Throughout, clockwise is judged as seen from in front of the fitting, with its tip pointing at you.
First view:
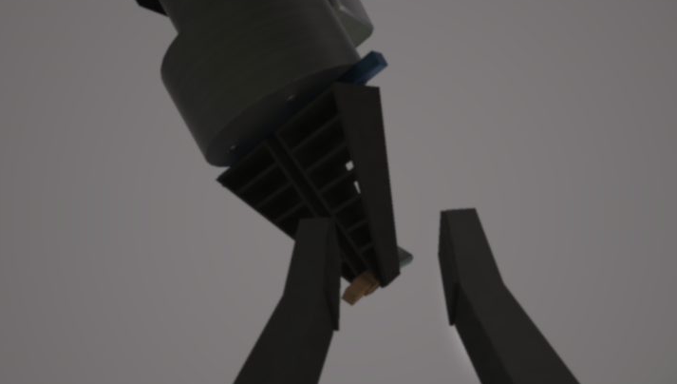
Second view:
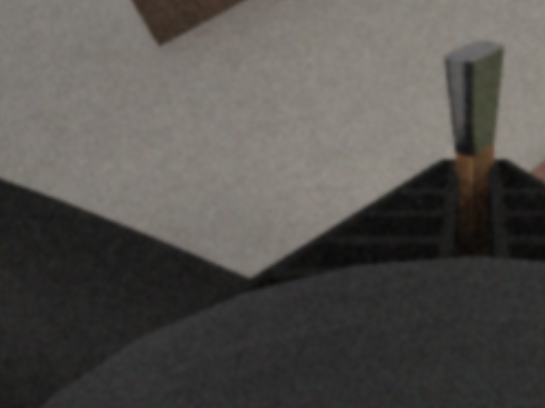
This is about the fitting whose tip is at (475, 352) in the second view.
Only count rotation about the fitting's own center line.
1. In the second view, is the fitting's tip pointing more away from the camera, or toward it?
away

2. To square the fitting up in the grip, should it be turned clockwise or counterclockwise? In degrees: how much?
32° clockwise
